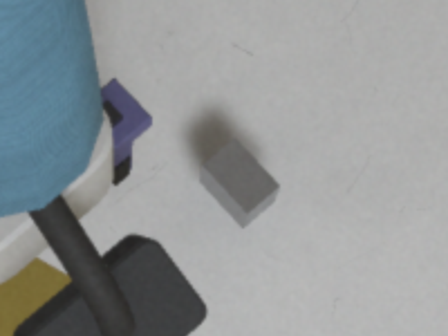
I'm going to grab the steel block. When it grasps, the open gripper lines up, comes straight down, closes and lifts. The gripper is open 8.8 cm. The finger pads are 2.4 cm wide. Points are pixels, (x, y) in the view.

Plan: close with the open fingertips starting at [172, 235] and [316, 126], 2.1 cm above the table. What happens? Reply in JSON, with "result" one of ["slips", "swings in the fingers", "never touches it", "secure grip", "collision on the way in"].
{"result": "secure grip"}
